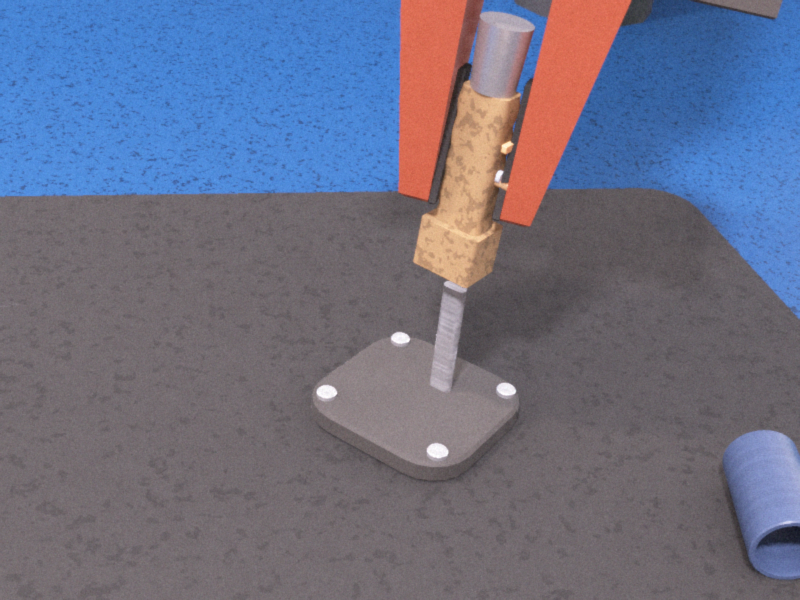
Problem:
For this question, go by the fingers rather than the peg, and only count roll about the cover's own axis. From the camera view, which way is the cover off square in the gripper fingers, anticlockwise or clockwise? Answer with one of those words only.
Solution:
clockwise
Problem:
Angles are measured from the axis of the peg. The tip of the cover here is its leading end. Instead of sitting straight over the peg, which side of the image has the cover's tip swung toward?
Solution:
Left
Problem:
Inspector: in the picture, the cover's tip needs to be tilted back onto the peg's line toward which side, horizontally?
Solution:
Right
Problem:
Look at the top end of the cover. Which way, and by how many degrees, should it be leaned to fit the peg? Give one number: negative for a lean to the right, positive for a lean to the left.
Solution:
+3.6°
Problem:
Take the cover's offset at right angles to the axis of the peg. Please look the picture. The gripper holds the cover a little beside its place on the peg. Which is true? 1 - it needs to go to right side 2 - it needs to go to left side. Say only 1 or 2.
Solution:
1
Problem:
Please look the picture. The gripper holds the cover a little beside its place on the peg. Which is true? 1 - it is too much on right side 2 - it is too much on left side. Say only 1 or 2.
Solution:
2
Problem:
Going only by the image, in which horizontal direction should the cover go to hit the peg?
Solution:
Rightward
